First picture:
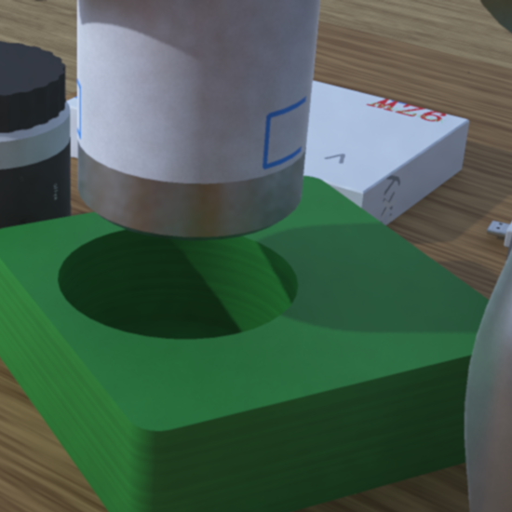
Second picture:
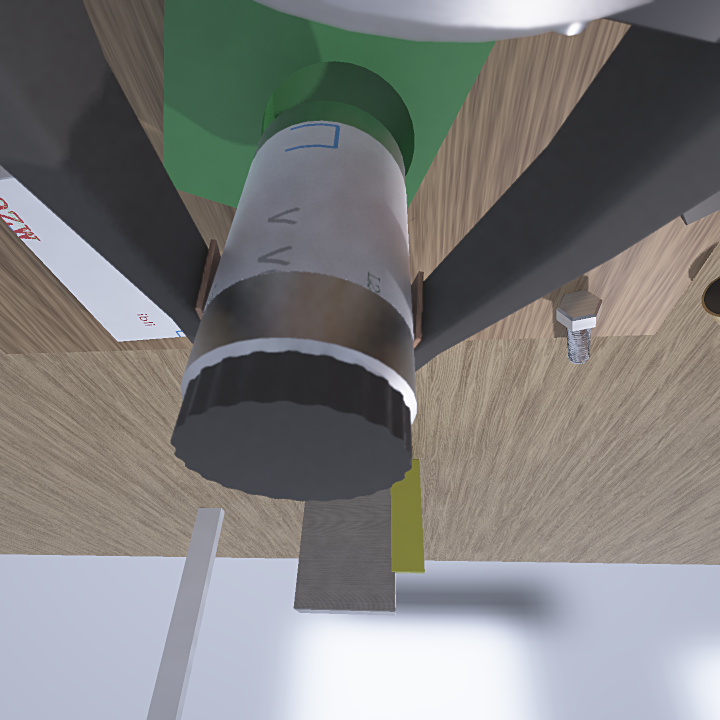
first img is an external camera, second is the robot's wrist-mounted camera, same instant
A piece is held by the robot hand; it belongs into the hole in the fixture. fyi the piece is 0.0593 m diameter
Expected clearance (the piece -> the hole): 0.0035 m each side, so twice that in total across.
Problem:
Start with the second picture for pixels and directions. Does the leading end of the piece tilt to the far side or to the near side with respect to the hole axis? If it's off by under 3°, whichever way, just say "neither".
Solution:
neither
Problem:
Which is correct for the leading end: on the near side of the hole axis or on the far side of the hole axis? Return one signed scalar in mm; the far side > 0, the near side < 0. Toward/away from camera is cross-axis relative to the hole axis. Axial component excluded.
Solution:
-1
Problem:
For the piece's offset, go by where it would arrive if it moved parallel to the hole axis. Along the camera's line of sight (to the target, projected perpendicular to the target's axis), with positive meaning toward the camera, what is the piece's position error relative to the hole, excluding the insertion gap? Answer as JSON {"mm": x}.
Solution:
{"mm": 1}
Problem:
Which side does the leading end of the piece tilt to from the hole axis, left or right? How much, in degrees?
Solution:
0°
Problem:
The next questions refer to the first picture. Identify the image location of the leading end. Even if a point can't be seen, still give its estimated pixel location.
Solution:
(189, 193)
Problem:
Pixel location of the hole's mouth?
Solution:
(177, 277)
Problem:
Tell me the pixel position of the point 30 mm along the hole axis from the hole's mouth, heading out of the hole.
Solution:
(181, 177)
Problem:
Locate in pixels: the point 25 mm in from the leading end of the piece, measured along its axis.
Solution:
(193, 104)
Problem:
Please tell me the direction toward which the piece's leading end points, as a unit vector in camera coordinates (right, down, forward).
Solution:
[-0.02, 0.85, 0.53]
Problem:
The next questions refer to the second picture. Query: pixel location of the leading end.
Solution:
(330, 177)
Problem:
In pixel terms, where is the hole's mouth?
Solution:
(338, 147)
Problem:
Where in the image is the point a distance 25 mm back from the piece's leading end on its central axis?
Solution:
(325, 215)
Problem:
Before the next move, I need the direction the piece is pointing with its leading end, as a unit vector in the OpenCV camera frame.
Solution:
[0.03, -0.81, 0.59]
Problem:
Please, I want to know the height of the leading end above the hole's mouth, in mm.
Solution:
25 mm
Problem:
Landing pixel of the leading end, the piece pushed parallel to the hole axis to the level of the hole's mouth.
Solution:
(334, 143)
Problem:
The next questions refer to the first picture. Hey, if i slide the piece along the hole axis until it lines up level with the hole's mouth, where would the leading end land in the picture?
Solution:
(185, 277)
